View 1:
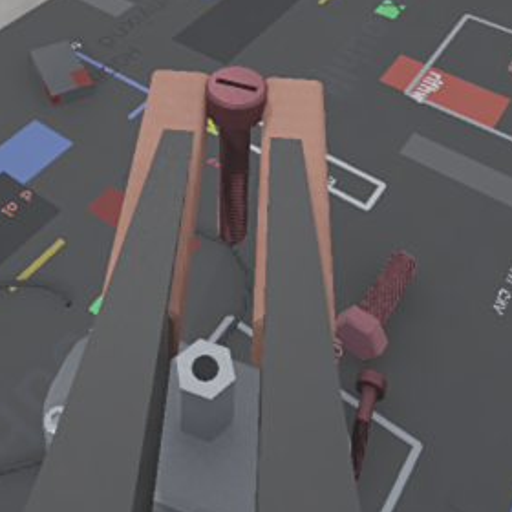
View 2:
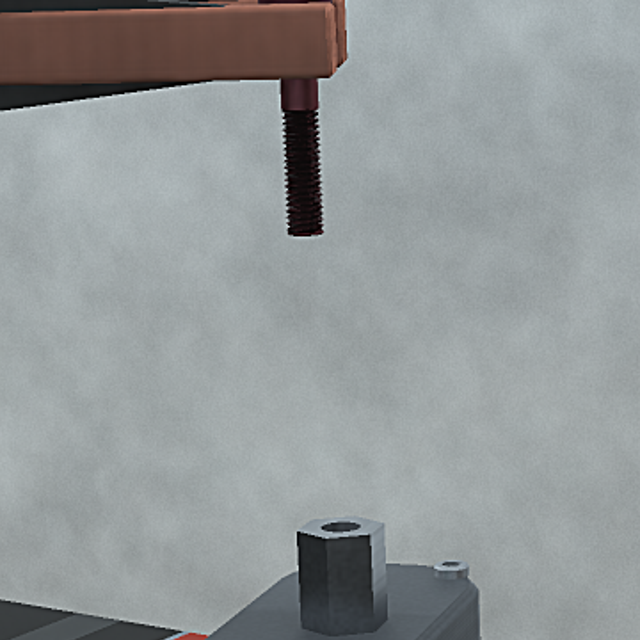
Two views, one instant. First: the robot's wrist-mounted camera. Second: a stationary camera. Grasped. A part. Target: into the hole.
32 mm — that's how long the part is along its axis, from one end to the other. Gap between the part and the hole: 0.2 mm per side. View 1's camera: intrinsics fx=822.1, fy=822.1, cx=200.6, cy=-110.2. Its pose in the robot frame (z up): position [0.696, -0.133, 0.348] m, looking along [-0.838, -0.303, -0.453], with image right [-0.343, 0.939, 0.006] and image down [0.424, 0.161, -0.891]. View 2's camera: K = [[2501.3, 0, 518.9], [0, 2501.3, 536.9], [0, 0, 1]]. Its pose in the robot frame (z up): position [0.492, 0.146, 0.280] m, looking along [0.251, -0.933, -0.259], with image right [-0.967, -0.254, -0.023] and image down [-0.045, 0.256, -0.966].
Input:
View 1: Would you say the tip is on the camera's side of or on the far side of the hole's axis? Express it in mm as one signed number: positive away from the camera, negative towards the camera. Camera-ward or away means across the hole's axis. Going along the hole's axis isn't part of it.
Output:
-2.8
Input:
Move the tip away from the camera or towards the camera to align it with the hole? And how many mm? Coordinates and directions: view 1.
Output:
away, 2.8 mm
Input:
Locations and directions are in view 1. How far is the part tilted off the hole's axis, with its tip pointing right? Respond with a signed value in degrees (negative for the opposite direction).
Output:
0.3
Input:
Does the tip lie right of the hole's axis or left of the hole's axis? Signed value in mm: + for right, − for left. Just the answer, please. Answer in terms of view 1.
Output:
4.3
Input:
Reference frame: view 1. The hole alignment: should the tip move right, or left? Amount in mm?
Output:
left, 4.3 mm
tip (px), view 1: [232, 233]
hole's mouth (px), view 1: [205, 368]
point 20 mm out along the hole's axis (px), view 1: [206, 299]
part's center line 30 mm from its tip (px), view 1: [236, 94]
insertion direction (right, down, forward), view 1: [-0.01, 0.89, 0.45]
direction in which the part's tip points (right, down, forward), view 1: [0.00, 0.89, 0.45]
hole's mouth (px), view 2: [340, 527]
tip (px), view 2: [305, 233]
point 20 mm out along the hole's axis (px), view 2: [334, 382]
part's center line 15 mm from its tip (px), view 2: [300, 117]
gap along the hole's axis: 40.7 mm
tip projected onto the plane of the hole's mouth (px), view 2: [319, 535]
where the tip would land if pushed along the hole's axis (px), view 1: [227, 383]
